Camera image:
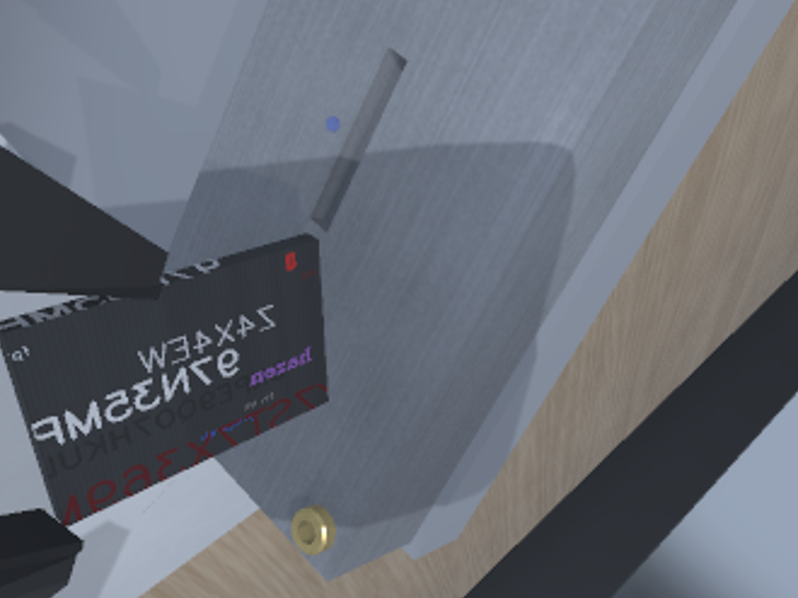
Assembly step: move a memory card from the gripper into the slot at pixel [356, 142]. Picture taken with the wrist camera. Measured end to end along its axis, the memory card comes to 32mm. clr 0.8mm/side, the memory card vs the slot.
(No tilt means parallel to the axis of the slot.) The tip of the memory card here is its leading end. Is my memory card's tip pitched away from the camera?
No.
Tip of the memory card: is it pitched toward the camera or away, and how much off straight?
Toward, 11°
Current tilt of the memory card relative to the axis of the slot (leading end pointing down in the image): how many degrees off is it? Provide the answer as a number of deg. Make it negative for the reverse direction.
-17
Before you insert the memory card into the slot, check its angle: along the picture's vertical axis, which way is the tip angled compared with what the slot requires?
Up
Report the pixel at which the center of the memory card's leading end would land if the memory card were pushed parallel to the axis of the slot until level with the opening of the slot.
[356, 318]
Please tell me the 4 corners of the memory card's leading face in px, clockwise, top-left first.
[308, 232], [319, 238], [329, 401], [319, 394]
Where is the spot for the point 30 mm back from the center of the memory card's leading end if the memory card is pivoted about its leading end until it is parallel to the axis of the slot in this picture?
[64, 341]
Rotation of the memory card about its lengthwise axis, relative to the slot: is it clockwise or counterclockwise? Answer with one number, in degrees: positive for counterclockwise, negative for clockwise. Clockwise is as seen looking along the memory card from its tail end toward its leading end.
+14
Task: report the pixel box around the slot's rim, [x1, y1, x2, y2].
[309, 46, 407, 232]
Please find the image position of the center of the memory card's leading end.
[319, 321]
